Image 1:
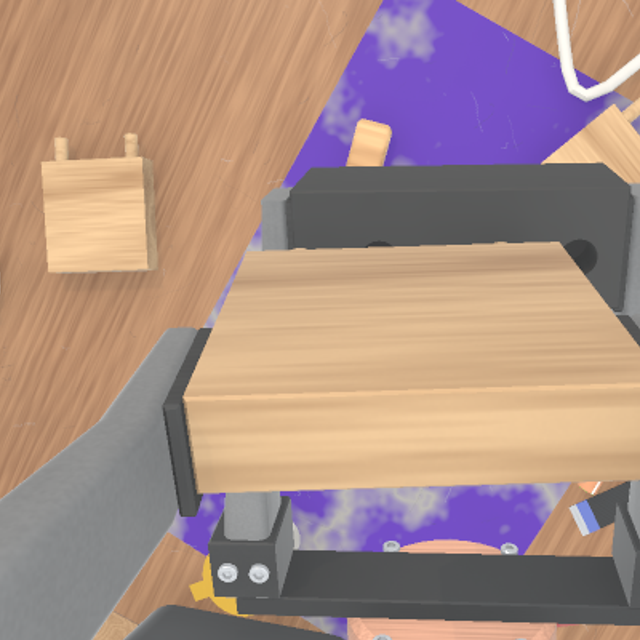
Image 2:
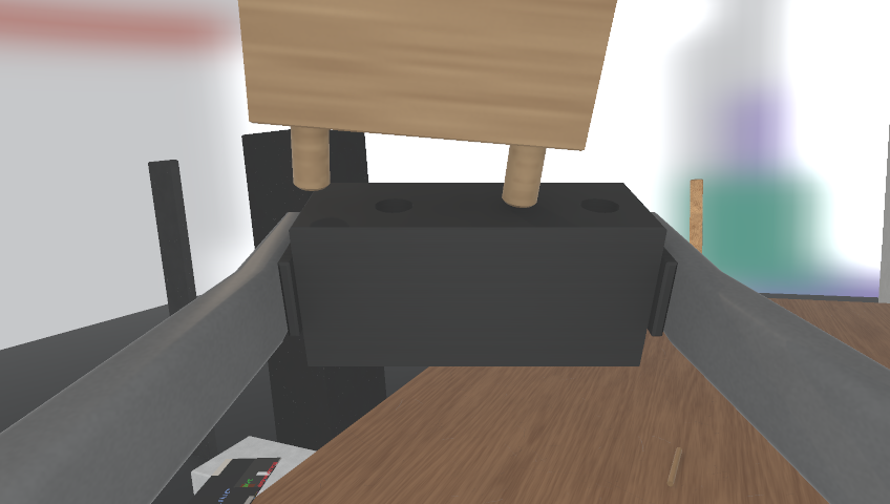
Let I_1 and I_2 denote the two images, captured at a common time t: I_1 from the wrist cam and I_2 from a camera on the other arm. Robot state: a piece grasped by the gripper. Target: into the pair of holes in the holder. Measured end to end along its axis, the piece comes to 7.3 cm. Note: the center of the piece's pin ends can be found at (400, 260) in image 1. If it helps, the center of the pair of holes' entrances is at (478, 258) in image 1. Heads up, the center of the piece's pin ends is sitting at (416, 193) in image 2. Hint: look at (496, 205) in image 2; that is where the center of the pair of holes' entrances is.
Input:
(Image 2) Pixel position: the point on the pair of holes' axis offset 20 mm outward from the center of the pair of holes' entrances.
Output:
(501, 101)
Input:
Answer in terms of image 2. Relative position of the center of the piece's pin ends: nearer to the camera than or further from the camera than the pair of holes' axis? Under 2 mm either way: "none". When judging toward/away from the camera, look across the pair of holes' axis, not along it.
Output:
none
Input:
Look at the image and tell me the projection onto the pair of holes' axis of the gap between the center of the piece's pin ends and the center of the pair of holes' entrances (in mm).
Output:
2.3 mm
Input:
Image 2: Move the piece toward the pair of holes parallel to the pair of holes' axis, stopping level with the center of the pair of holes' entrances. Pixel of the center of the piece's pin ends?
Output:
(416, 204)
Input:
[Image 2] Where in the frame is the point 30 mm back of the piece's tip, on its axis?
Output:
(426, 28)
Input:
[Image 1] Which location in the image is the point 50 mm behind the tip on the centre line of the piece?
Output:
(414, 362)
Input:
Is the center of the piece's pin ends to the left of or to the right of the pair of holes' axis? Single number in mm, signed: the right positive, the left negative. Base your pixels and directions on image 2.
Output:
-15.8
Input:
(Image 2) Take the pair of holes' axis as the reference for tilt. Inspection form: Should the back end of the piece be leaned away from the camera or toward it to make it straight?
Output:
The back end should be leaned 2° away from the camera.
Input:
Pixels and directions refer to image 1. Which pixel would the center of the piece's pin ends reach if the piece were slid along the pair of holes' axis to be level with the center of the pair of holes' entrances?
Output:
(400, 257)
